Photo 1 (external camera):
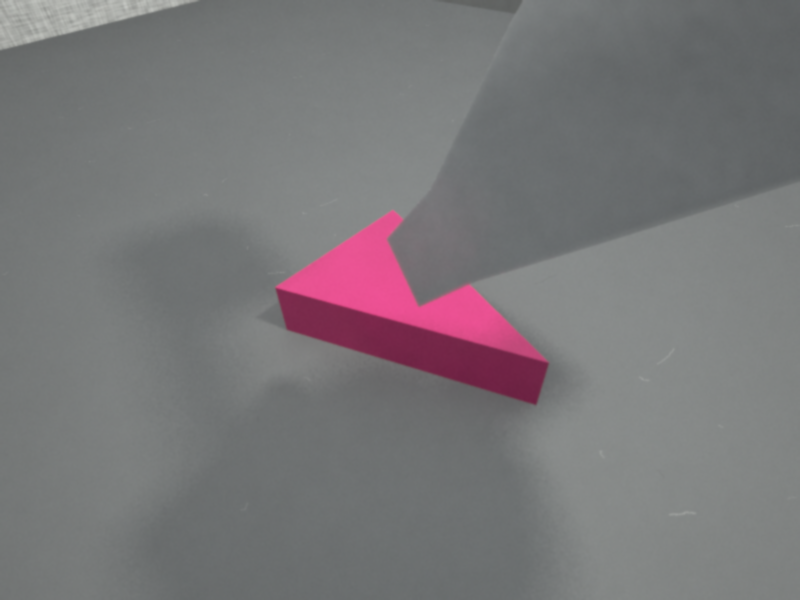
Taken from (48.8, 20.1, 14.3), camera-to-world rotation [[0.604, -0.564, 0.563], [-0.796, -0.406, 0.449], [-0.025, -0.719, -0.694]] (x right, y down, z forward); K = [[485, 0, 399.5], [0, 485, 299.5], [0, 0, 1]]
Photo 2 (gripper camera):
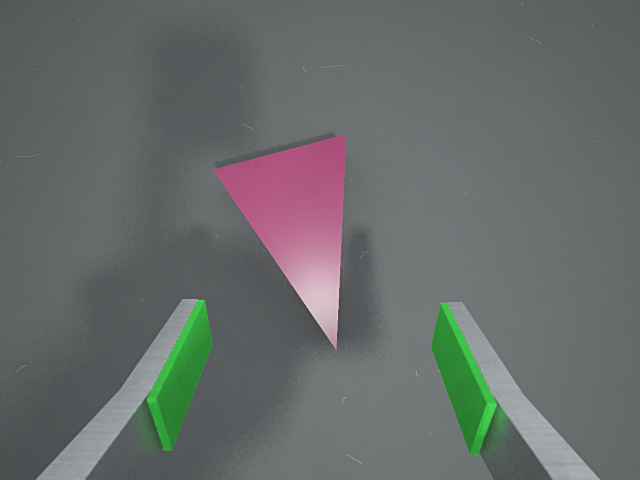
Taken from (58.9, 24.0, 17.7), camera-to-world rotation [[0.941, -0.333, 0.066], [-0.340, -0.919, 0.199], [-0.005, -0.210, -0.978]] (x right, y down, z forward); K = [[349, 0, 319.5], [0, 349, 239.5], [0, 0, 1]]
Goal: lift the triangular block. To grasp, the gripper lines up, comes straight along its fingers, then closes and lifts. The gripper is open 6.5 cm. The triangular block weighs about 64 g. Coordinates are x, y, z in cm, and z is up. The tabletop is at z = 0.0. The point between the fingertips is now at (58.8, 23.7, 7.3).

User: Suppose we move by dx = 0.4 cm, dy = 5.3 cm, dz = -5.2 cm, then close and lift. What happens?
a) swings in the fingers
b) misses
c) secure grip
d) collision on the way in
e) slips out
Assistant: e

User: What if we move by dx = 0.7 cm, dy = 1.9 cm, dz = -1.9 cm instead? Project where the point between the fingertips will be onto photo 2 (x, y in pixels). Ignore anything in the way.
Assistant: (321, 262)

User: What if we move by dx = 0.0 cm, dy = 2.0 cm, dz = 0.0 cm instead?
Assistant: (298, 258)

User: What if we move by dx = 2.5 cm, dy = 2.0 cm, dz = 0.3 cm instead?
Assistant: (379, 230)
